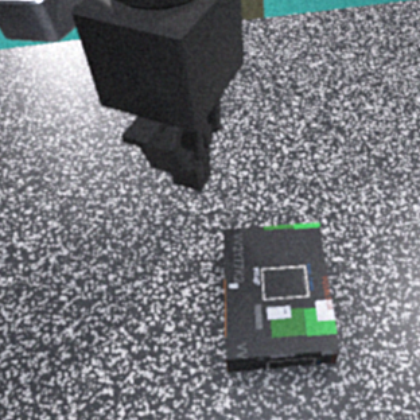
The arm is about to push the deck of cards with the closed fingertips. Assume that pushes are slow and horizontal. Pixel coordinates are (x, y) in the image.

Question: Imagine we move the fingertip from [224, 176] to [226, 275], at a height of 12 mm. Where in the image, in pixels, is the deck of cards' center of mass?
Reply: [276, 291]

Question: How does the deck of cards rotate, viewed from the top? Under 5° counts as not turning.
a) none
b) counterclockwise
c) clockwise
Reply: b
